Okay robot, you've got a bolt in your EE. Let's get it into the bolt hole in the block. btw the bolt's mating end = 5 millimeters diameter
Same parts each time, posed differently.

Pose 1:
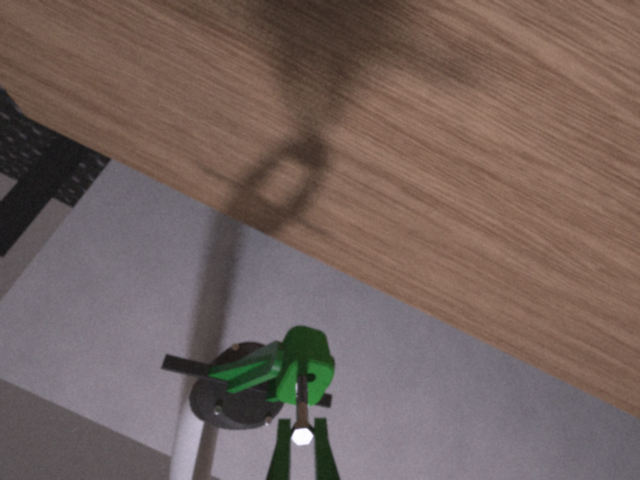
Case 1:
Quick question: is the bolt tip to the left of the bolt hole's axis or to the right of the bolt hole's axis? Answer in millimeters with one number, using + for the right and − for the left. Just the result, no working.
-3.6
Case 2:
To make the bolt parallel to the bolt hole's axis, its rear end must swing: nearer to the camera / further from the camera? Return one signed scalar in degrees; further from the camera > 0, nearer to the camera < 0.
+7
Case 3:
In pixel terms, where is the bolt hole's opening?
(310, 377)
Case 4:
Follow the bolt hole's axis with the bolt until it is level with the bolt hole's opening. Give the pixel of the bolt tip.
(301, 378)

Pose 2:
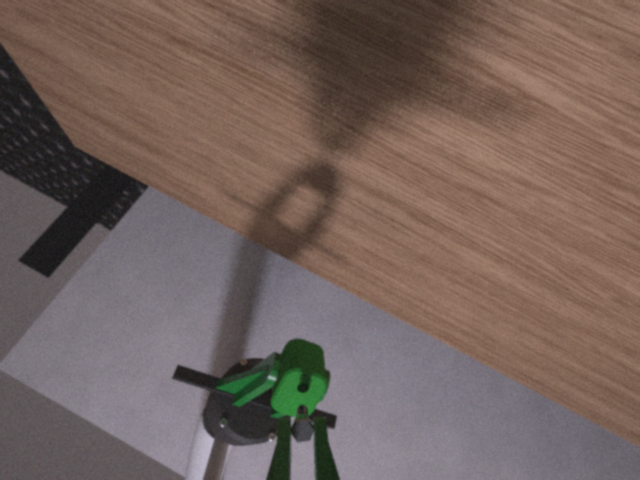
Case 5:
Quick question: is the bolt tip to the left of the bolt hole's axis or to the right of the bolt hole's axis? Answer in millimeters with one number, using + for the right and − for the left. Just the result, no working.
-0.3
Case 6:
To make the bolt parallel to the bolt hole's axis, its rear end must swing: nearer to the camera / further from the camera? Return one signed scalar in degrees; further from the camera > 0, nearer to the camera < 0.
+32
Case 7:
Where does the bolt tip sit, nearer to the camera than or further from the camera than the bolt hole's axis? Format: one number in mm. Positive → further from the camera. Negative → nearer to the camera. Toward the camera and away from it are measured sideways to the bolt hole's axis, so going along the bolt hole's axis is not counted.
+3.7
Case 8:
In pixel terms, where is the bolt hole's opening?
(302, 388)
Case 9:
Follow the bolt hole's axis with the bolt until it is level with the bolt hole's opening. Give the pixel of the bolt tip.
(302, 394)

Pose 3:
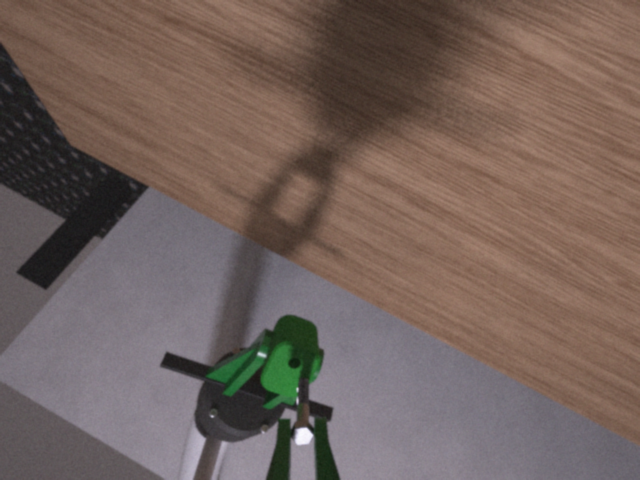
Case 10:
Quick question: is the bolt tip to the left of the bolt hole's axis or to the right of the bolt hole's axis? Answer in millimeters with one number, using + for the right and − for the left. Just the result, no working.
+4.0
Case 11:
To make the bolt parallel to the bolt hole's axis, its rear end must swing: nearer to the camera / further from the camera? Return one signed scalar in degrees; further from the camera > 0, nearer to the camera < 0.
+3
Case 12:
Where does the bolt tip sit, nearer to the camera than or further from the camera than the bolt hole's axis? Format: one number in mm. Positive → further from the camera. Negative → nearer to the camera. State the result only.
+9.4
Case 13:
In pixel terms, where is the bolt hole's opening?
(294, 363)
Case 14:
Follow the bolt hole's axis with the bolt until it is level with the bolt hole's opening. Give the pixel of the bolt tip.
(303, 381)

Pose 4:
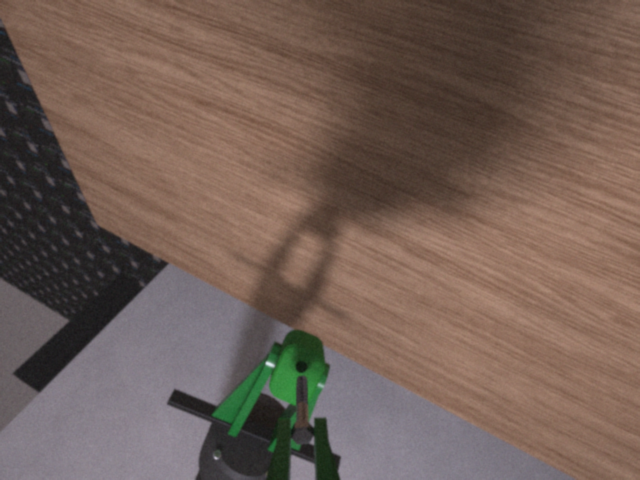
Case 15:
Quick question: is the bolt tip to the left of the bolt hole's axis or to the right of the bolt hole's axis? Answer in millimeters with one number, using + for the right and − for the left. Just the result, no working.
+0.4
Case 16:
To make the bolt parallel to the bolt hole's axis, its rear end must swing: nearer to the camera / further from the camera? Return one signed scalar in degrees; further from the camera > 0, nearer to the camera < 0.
-15
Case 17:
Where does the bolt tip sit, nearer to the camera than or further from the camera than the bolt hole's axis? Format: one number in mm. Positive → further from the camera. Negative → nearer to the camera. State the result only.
+2.9
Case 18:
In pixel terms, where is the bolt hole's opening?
(301, 366)
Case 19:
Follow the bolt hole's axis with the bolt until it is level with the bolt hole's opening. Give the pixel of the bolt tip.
(302, 373)
